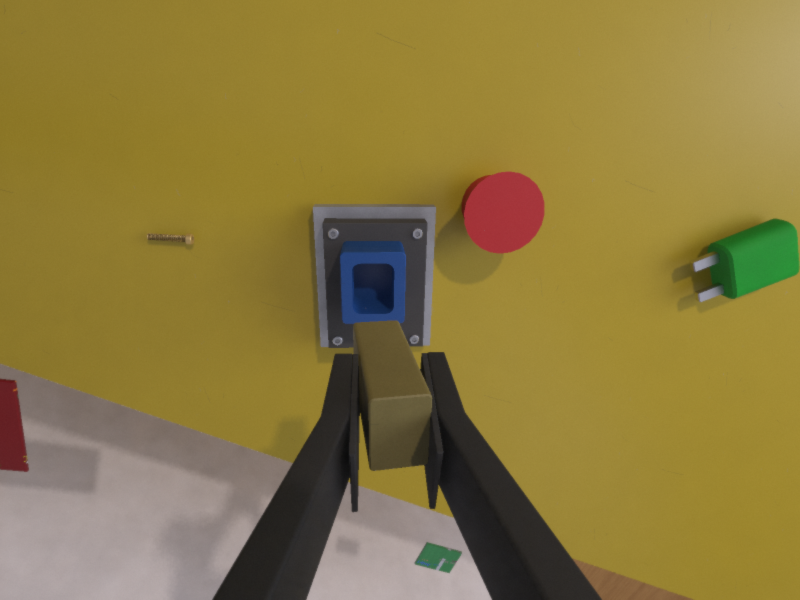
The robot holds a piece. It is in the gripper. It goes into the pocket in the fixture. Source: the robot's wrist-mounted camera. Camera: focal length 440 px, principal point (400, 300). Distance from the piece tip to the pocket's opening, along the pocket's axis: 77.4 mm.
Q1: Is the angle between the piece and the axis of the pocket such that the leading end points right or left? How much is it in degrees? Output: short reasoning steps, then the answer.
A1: Leading end at (376, 349)
30 mm back along its center line: (390, 399)
If it were straight, that would be at (377, 400)
The difference has a component of 12.6 px right
At about 3.65 px/mm, that's 12.6 / 3.65 = 3.5 mm
Its tail end leans asin(3.5 / 30) = 7° that way, so its leading end points left
Answer: 7° left
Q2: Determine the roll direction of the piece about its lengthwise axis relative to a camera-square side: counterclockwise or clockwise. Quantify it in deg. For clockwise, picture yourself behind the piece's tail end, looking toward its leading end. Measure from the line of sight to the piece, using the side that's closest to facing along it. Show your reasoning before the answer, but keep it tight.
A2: Across its leading end, its midline runs from (353, 351) to (398, 348)
Square to the camera, that would run from (354, 356) to (397, 343)
So it's rolled about 14° clockwise
Answer: 14° clockwise
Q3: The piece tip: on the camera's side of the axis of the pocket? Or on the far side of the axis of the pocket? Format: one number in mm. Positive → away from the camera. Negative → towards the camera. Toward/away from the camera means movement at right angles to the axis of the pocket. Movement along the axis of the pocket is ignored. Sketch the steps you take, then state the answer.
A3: Leading end at (376, 349), pocket at (373, 289)
Gap along the axis ≈ 77.4 mm
Pushed straight in, it lands at (373, 277)
Its miss has a component of 11.8 px towards the camera
Scale that way ≈ 1.88 px/mm
Offset = 11.8 / 1.88 = 6.3 mm
Answer: -6.3
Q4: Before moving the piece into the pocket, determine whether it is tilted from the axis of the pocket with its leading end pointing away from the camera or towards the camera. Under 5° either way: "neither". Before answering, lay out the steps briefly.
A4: Leading end at (376, 349)
30 mm back along its center line: (390, 399)
If it were straight, that would be at (377, 400)
The difference has a component of 0.3 px towards the camera
At about 3.09 px/mm, that's 0.3 / 3.09 = 0.1 mm
Its tail end leans asin(0.1 / 30) = 0° that way
Answer: neither
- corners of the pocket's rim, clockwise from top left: (351, 263), (394, 263), (393, 313), (352, 314)
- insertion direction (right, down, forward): [-0.07, -0.36, 0.93]
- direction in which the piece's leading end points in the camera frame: [-0.18, -0.35, 0.92]
